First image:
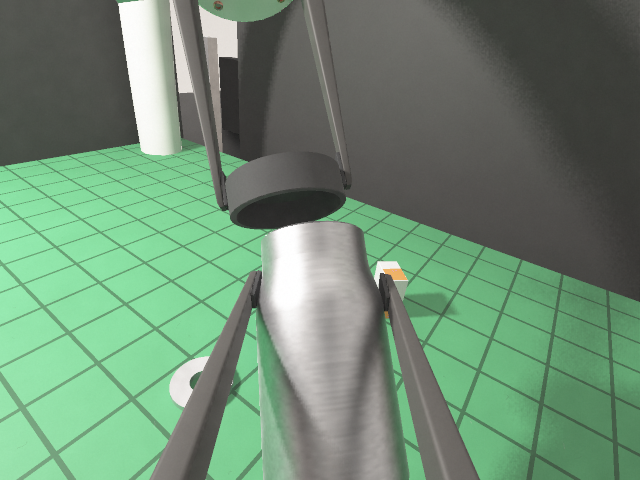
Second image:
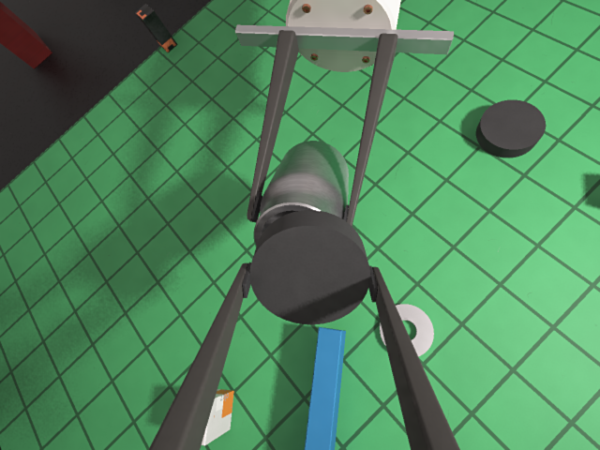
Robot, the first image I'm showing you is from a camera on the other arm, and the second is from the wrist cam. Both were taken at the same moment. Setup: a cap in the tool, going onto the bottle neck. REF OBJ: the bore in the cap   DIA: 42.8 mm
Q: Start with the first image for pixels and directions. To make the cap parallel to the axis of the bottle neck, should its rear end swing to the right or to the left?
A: Right
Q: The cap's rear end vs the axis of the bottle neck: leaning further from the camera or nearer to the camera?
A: Nearer
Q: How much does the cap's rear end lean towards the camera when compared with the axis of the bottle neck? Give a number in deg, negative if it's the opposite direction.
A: 4
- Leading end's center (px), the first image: (289, 211)
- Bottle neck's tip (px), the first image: (312, 238)
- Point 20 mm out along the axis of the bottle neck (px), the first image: (307, 192)
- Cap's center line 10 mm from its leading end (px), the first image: (285, 189)
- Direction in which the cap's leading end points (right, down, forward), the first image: [0.19, 0.96, -0.21]
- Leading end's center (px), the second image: (310, 259)
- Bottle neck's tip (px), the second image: (295, 242)
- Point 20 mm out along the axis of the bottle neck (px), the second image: (288, 268)
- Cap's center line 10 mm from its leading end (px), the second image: (309, 273)
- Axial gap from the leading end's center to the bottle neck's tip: 12.3 mm
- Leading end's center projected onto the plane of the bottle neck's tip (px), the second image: (313, 243)
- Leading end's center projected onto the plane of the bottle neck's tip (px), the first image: (291, 240)
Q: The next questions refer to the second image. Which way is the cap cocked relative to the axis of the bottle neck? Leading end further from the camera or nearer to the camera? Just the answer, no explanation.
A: Further
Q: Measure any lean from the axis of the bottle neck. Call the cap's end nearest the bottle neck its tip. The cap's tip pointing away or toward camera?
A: away
